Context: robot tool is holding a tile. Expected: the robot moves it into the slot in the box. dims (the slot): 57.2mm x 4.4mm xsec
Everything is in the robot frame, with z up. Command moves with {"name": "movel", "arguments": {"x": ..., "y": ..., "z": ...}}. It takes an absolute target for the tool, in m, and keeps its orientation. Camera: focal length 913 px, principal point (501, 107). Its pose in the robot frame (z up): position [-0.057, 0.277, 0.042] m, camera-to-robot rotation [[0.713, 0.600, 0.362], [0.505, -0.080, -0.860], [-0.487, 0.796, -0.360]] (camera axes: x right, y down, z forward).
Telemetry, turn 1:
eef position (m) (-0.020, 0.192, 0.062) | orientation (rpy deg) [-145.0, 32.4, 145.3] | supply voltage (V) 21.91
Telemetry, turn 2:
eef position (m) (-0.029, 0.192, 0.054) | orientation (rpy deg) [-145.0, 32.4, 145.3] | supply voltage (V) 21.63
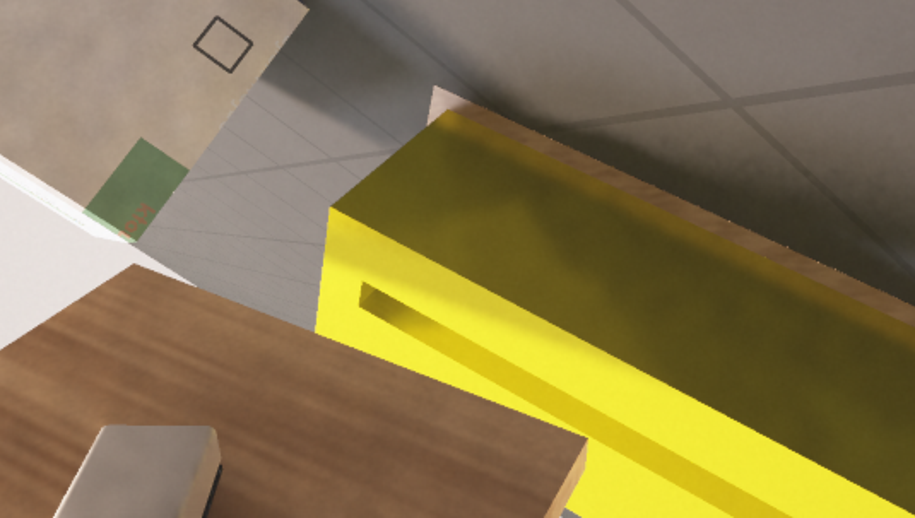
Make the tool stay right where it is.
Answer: {"name": "movel", "arguments": {"x": -0.029, "y": 0.192, "z": 0.054}}
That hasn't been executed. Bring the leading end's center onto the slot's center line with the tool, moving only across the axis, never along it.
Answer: {"name": "movel", "arguments": {"x": -0.009, "y": 0.207, "z": 0.055}}
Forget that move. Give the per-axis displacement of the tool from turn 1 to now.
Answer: (-0.009, 0.000, -0.008)
